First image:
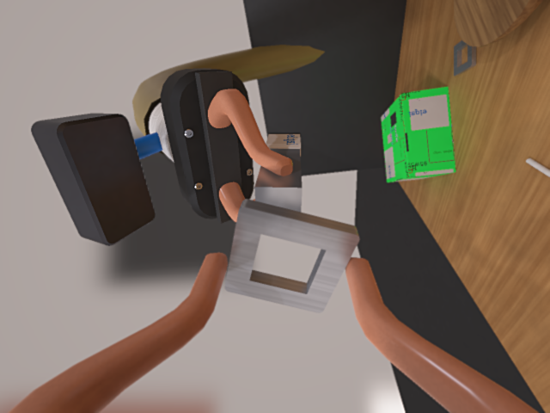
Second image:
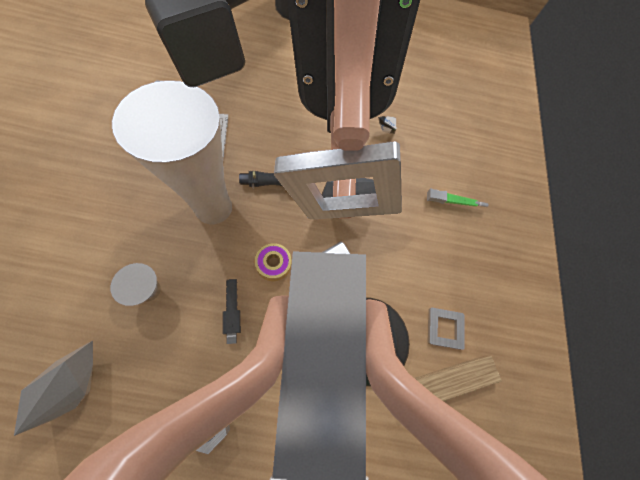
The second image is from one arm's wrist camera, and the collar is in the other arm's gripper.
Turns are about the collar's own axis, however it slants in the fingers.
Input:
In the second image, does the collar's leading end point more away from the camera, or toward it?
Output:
toward
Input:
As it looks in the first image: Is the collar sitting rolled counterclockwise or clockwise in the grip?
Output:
clockwise
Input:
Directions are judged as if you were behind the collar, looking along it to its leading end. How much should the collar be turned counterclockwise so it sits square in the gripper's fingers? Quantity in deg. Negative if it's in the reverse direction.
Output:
+14
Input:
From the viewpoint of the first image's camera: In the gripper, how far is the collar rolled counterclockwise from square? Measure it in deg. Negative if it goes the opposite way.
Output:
-14
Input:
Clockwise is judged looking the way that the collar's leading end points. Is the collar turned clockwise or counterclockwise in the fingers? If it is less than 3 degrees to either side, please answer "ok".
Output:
clockwise
